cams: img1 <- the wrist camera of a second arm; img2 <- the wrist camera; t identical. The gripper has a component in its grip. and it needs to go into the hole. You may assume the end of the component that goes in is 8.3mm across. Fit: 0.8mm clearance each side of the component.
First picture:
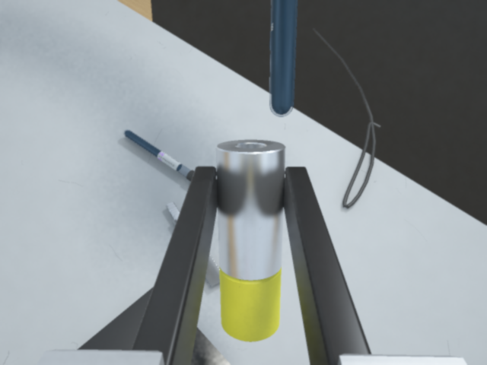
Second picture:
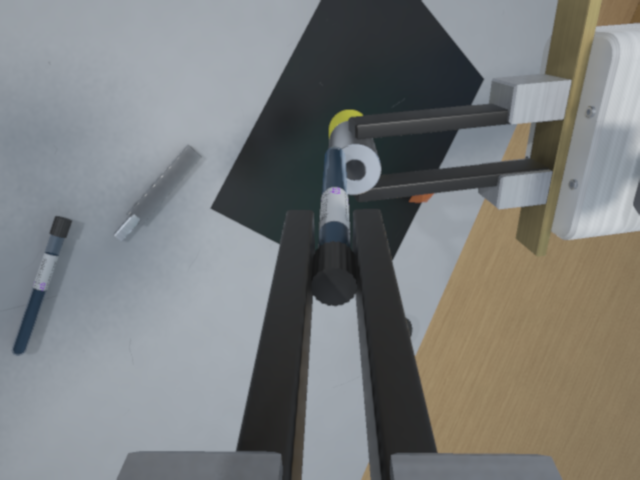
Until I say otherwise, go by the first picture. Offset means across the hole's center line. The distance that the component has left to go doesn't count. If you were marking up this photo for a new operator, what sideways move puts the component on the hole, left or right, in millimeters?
Left, 10.3 mm

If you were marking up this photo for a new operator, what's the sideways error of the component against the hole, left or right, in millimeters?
Right, 10.3 mm

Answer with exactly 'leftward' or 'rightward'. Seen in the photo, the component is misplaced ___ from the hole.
rightward

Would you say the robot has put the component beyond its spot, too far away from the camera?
Yes

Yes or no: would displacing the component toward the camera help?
Yes
